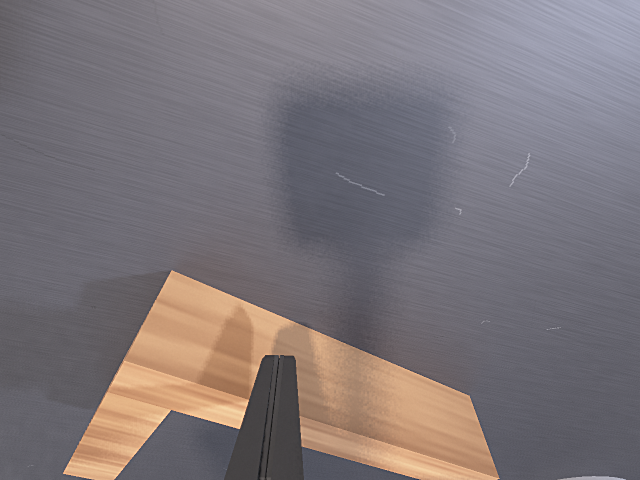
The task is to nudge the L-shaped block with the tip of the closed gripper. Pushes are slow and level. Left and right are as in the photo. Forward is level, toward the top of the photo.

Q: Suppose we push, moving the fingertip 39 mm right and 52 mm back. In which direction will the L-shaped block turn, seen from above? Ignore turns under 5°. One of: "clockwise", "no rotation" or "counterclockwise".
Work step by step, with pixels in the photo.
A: The push goes from (279, 358) to (390, 436).
In the photo, it goes mostly right.
The center of mass is at (266, 395). Projected to the push's height, it's at (263, 418).
The push's line passes above the center of mass.
Pushing right, above the center of mass, turns it clockwise.
Answer: clockwise

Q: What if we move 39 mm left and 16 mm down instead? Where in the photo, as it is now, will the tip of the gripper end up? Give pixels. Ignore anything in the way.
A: (167, 315)
